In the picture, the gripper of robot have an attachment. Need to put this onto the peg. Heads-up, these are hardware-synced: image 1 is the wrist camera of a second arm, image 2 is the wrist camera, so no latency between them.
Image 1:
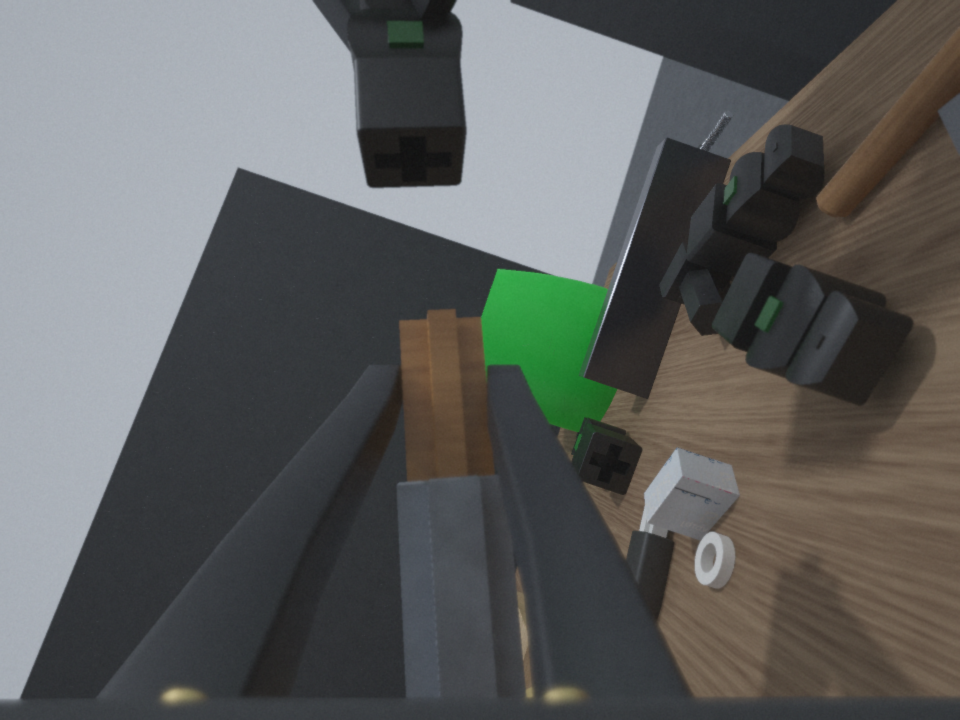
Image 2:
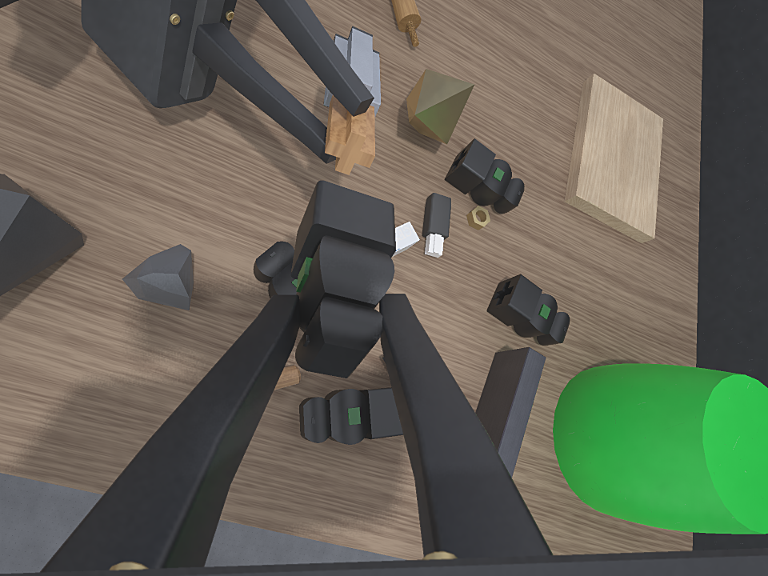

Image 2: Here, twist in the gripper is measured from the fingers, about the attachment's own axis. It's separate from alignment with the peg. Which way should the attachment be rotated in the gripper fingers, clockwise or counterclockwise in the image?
Counterclockwise

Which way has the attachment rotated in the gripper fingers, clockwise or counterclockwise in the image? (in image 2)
Clockwise

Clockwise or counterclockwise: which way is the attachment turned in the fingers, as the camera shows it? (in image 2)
clockwise

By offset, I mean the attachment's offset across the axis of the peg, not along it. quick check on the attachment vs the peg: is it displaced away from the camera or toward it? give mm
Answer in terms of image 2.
toward the camera, 5.2 mm

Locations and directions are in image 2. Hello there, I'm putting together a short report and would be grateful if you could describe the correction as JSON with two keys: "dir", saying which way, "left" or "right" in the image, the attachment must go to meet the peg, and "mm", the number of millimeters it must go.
{"dir": "right", "mm": 1.1}

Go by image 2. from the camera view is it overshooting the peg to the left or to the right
to the left

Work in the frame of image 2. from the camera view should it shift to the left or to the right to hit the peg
to the right
